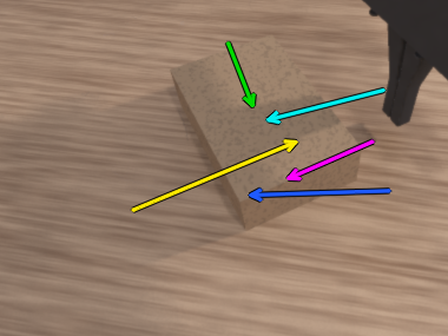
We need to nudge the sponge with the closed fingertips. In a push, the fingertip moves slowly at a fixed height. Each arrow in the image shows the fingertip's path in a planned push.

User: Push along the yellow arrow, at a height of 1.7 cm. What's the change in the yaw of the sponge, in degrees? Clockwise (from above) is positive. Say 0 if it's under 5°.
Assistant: -32
